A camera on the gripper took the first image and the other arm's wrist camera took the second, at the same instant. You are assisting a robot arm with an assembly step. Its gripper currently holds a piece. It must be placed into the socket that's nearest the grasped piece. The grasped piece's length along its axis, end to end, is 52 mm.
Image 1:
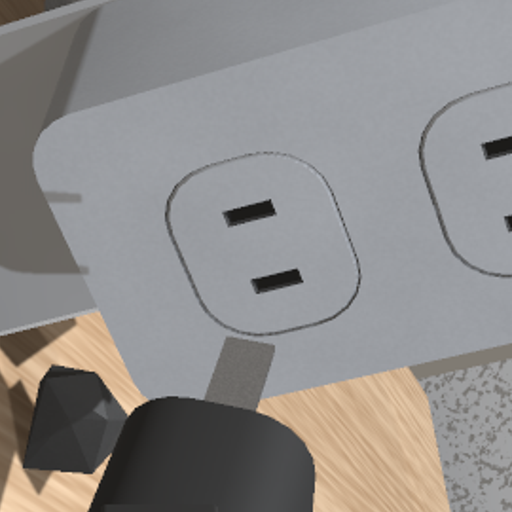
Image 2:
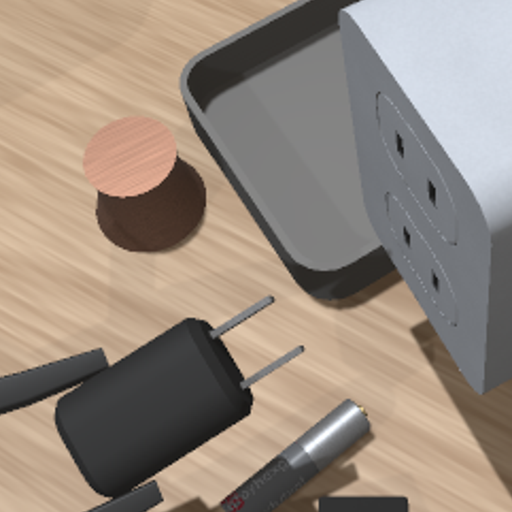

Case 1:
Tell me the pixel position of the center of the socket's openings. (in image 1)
(263, 247)
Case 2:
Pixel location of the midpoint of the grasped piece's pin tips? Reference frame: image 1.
(249, 379)
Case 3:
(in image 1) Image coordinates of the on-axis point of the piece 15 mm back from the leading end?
(222, 461)
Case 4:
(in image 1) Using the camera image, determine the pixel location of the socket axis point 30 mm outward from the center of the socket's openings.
(253, 373)
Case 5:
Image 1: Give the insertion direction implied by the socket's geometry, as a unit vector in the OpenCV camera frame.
[0.12, -0.49, 0.86]
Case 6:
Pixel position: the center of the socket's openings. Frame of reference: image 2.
(420, 259)
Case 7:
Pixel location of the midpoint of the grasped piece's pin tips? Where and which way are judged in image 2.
(288, 322)
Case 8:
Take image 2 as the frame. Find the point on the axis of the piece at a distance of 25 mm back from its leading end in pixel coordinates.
(190, 384)
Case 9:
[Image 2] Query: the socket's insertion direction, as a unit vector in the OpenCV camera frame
[0.88, -0.43, 0.18]
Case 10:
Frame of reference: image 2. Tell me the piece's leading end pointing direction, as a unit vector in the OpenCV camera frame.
[0.85, -0.53, 0.03]
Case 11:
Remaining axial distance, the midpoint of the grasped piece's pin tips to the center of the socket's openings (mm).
32.7 mm
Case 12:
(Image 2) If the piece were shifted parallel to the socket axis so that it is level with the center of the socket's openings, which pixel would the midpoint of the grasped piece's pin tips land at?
(418, 255)
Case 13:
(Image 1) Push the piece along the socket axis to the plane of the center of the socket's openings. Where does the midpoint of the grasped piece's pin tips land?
(260, 241)
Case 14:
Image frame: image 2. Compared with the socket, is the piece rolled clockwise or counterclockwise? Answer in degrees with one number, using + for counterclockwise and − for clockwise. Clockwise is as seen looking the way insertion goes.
-22
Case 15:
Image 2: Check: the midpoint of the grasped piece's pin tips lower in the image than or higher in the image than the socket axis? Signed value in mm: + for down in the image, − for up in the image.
-1.1
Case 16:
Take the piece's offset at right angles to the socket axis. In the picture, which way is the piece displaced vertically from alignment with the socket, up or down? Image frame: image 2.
Up
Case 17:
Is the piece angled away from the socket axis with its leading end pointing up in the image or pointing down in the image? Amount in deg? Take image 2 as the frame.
Up, 5°
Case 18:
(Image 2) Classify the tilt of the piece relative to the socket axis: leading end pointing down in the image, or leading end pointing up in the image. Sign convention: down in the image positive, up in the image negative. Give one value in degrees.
-5
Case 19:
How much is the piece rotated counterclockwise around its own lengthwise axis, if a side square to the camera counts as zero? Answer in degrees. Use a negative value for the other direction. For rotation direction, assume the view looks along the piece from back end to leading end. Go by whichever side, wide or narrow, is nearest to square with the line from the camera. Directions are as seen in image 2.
3
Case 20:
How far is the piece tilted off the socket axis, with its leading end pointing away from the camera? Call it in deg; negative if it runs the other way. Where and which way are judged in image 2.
-9
